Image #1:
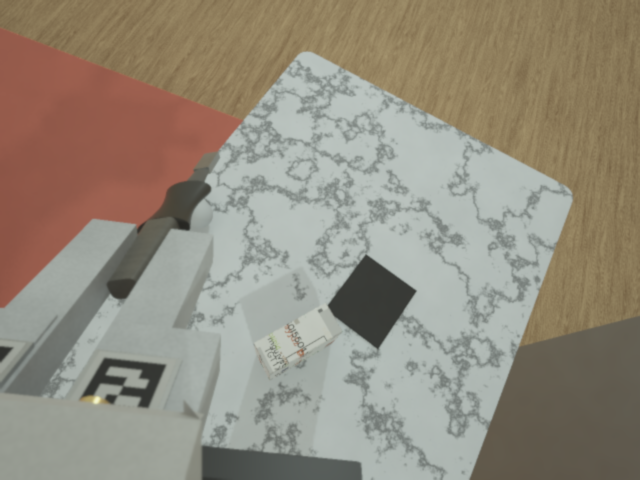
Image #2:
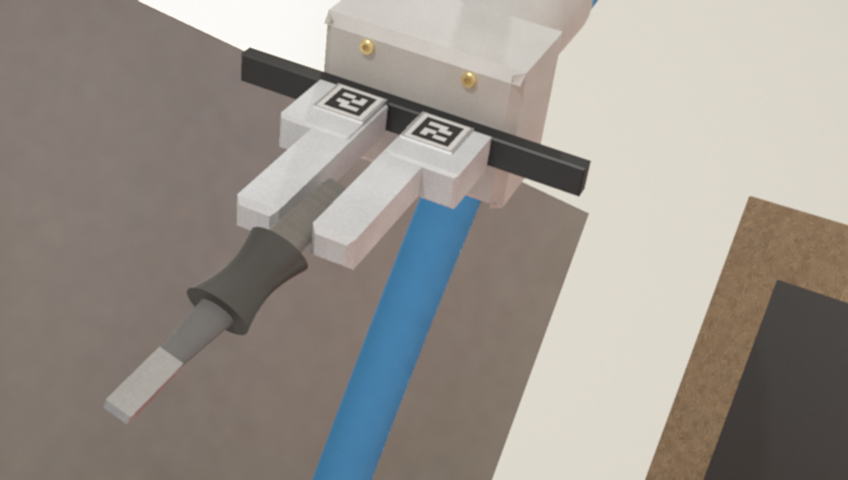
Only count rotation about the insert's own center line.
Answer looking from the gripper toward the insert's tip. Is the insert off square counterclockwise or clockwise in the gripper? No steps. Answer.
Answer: Counterclockwise

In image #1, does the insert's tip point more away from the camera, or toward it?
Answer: Away

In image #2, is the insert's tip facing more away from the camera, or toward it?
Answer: Toward

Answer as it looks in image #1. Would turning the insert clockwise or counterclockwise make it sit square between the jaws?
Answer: Clockwise

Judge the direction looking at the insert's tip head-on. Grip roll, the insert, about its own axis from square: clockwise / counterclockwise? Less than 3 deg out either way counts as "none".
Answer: Clockwise
